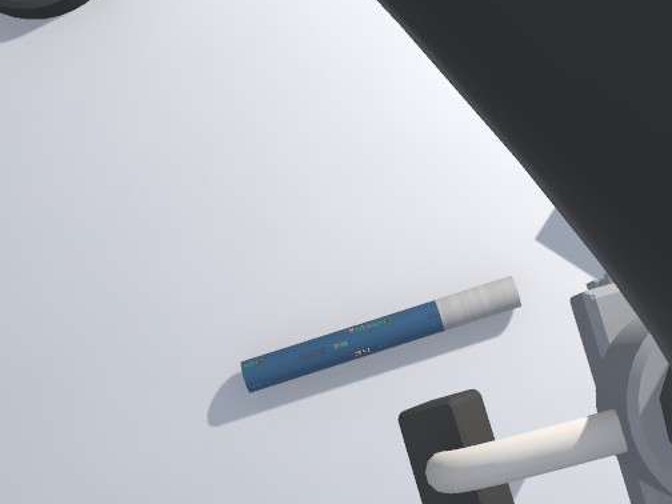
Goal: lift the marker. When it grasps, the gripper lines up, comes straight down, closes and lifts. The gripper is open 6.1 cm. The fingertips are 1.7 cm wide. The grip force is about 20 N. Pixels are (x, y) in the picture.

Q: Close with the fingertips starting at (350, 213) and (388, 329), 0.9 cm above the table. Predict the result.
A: A finger hits the marker on the way in.
